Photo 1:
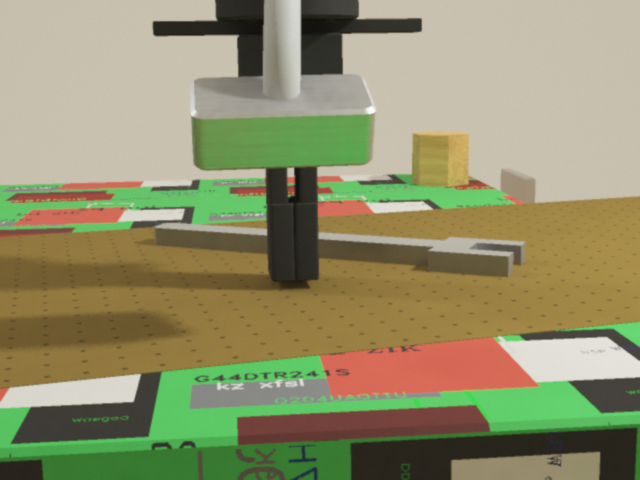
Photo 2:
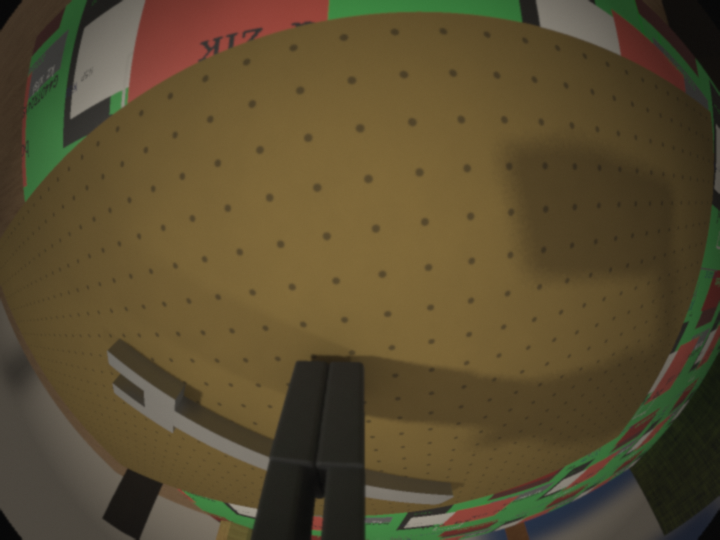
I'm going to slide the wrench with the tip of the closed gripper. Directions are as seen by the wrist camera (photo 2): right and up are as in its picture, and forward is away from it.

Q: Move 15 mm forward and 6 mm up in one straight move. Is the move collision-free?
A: No

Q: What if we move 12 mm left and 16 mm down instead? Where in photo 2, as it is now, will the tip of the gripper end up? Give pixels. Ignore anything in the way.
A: (301, 425)
